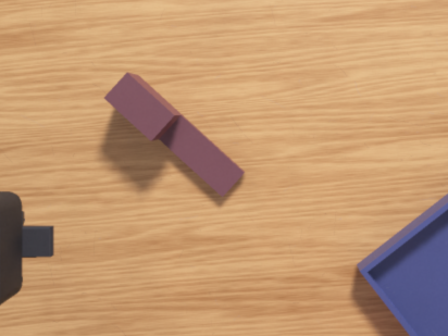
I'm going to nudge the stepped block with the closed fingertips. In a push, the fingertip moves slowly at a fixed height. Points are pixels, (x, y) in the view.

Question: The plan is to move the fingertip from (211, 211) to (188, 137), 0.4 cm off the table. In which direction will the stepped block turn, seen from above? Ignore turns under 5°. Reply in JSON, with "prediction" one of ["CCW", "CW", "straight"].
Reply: {"prediction": "CCW"}
